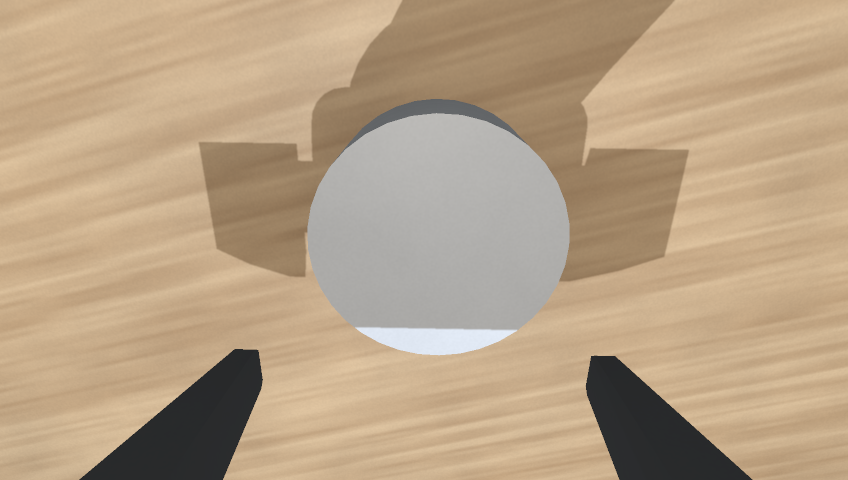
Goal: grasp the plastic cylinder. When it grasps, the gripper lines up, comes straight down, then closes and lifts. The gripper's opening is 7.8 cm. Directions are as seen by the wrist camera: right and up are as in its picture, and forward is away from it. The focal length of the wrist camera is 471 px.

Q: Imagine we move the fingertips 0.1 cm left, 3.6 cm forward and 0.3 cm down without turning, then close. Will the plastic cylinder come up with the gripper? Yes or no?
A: No

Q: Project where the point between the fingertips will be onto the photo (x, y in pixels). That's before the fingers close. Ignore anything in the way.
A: [422, 347]

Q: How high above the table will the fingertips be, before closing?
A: 1.1 cm

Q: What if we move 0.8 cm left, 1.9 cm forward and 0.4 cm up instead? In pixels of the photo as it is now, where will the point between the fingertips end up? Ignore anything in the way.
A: [394, 334]

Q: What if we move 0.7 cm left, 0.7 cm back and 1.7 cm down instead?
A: [393, 453]

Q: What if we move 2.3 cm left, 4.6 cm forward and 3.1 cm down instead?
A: [355, 423]

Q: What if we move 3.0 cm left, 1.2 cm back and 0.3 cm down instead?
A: [284, 398]
